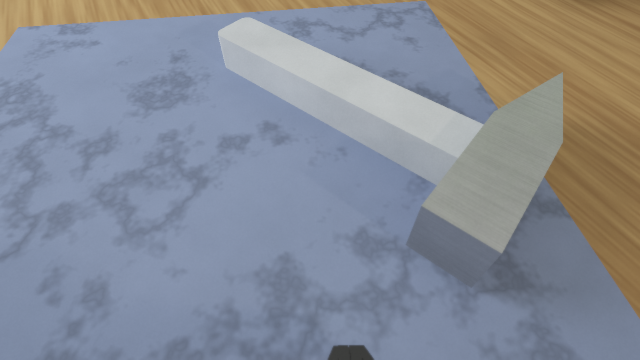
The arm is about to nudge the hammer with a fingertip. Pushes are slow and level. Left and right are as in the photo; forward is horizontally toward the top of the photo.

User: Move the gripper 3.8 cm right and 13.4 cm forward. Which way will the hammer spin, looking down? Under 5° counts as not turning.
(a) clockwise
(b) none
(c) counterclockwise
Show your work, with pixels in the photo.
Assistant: The push goes from (348, 358) to (404, 96).
In the photo, it goes mostly up.
The center of mass is at (479, 165). Projected to the push's height, it's at (474, 173).
The push's line passes left of the center of mass.
Pushing up, left of the center of mass, turns it clockwise.
Answer: a

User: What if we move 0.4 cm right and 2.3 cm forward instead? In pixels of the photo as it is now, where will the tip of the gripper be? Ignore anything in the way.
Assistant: (357, 289)

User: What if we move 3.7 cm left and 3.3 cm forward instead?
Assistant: (248, 263)

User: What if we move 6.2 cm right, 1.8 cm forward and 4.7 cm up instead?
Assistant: (597, 238)

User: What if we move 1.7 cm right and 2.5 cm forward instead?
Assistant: (390, 284)
